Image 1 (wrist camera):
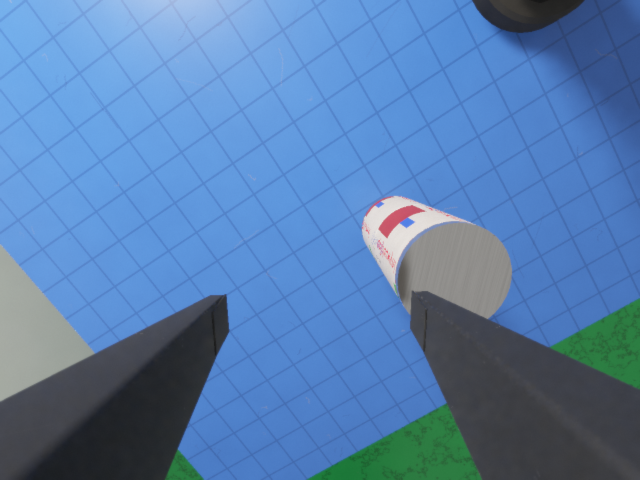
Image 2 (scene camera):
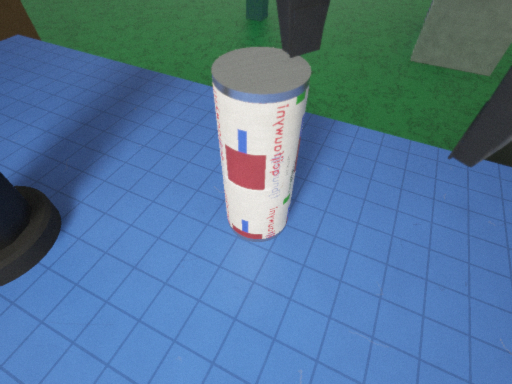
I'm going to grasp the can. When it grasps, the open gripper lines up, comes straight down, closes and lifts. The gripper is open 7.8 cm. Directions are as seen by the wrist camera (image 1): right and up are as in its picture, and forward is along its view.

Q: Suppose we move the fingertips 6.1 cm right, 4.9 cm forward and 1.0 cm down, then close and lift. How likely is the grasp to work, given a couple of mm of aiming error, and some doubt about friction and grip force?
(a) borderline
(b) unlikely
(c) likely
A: b

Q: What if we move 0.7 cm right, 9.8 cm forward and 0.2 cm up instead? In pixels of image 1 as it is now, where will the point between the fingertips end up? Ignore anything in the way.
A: (329, 279)

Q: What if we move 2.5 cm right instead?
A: (377, 311)
